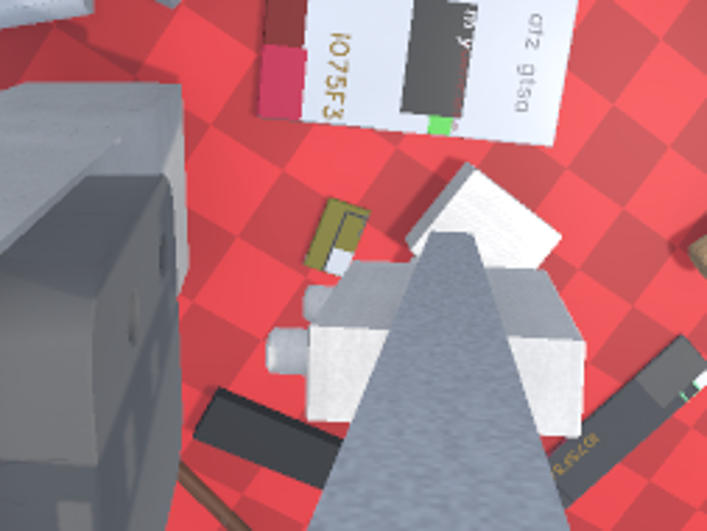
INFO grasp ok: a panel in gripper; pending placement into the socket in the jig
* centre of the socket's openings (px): (150, 283)
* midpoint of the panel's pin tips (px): (289, 323)
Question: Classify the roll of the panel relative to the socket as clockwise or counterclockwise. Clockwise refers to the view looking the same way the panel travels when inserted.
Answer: clockwise
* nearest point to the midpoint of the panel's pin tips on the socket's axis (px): (289, 278)
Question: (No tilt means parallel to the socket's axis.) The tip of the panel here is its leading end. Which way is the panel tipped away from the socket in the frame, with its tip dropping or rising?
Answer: rising
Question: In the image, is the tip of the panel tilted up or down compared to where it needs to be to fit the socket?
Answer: up
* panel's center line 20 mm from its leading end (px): (410, 330)
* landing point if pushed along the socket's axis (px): (149, 329)
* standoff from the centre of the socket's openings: 22 mm
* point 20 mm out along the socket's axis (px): (275, 279)
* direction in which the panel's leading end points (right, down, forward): [-1.00, -0.04, 0.07]
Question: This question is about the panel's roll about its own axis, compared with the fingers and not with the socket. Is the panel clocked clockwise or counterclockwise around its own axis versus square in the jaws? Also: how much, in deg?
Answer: 8.6° clockwise
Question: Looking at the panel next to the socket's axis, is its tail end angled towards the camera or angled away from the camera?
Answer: towards
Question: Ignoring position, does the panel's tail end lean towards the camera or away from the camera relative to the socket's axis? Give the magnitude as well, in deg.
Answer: 12.3° towards
